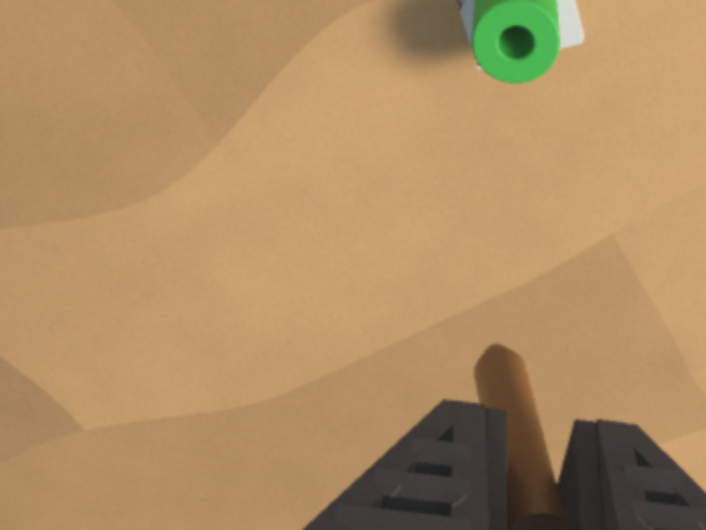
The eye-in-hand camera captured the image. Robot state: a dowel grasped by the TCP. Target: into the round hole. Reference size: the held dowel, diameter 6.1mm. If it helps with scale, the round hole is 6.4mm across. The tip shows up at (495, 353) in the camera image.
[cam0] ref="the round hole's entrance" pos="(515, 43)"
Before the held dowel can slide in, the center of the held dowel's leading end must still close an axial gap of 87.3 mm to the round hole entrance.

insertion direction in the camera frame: [0.00, -0.60, 0.80]
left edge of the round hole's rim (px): (498, 43)
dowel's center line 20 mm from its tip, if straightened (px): (493, 472)
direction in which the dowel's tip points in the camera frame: [-0.14, -0.53, 0.84]
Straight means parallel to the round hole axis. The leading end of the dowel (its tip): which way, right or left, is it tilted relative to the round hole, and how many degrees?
Left, 8°
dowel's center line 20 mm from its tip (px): (520, 459)
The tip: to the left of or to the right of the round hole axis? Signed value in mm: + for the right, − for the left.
-2
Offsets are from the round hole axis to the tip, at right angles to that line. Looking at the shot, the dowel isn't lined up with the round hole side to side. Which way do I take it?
Right
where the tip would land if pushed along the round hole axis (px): (502, 51)
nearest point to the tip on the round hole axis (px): (516, 342)
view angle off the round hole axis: 23 deg
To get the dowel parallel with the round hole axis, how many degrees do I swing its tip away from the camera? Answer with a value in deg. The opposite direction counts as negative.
-5
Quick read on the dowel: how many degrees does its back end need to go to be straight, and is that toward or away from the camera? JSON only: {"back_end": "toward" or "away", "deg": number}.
{"back_end": "away", "deg": 5}
